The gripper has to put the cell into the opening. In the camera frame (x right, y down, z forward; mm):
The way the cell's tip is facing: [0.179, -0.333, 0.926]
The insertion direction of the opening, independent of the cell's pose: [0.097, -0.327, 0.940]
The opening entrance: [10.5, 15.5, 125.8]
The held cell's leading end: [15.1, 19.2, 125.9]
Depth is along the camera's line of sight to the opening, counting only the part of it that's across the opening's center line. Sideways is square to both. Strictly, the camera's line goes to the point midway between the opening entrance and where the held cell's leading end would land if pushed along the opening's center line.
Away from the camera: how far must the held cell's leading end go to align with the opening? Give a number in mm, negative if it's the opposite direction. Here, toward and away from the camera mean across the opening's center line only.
-3.7

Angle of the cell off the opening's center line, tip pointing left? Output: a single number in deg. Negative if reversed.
-5

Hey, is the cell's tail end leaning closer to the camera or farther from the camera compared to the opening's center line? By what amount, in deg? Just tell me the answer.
0 degrees

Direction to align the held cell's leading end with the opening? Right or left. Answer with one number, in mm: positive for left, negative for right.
4.5
